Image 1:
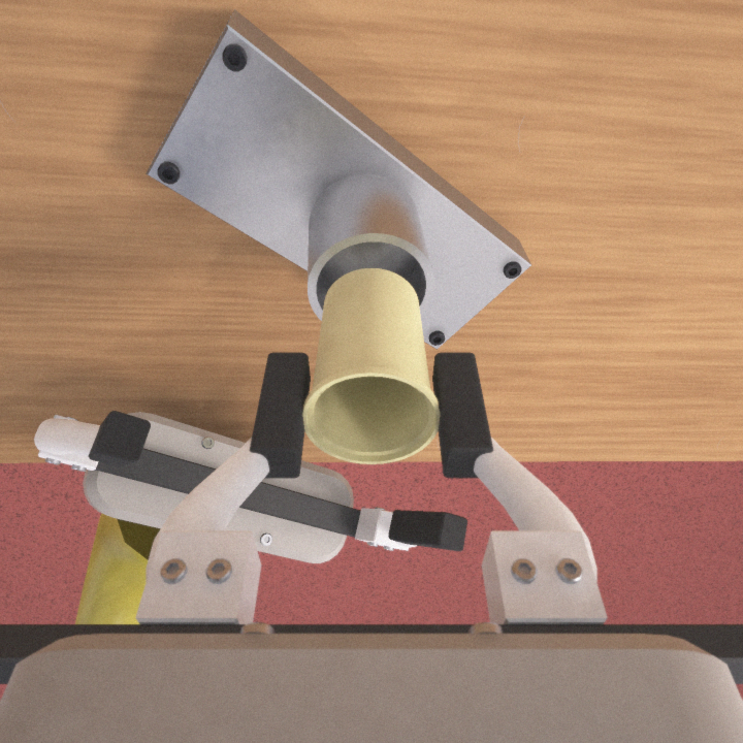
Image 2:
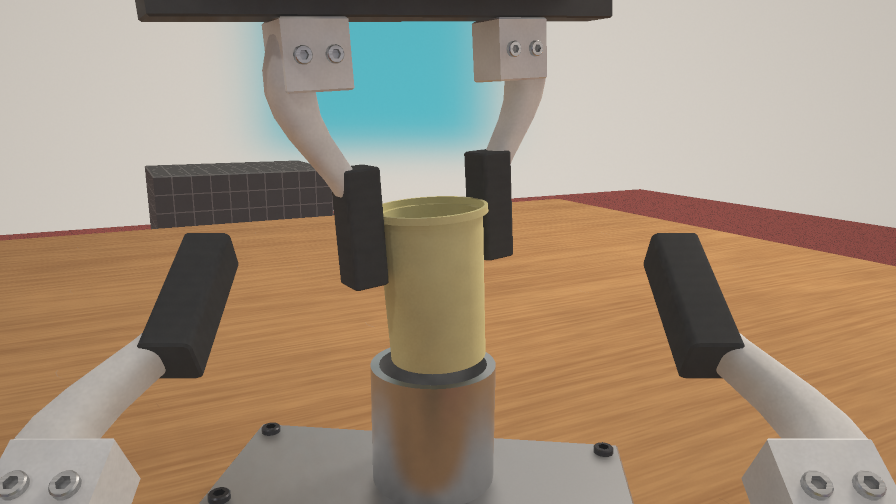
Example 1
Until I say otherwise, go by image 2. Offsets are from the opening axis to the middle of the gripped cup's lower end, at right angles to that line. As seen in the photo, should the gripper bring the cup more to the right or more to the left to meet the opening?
It should bring it more to the left.

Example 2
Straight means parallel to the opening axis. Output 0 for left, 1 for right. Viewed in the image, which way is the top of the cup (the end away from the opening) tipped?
0

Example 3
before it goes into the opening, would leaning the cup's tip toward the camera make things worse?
no

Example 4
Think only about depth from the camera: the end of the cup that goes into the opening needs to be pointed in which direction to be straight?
Toward the camera

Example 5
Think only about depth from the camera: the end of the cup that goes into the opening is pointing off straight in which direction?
Away from the camera

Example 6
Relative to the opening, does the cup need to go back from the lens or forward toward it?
Back from the lens, 3.2 mm.
